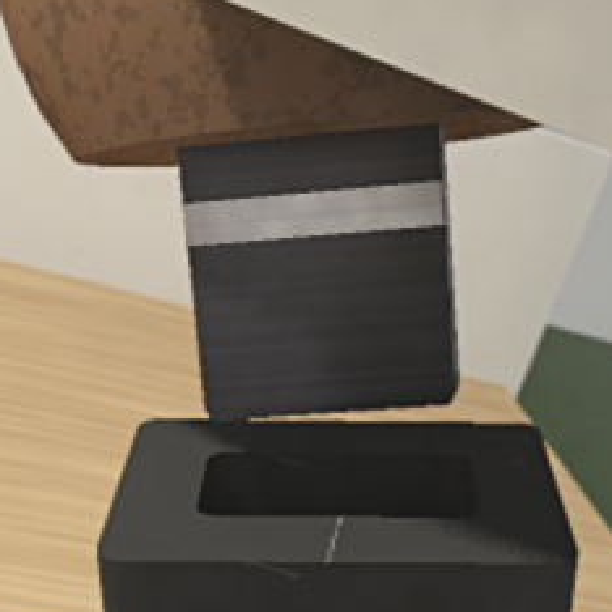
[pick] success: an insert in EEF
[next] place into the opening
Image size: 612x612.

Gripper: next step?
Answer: Tilt the insert's tail end 5 deg to the right and 19 deg toward the viewer, pivoting on its tip. Roll it 7 deg anticlockwise, as seen from its tail end. Shift the insert 2 mm toward the viewer. Then push it straight in.
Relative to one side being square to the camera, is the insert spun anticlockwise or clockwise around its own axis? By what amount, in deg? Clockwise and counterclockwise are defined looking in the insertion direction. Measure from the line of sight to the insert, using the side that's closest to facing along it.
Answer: Clockwise, 9 deg
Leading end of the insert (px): (336, 408)
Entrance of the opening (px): (339, 483)
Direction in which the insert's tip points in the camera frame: [0.08, 0.98, 0.20]
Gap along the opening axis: 4 mm
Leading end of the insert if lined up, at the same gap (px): (340, 421)
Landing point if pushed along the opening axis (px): (336, 469)
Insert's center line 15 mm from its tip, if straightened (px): (337, 172)
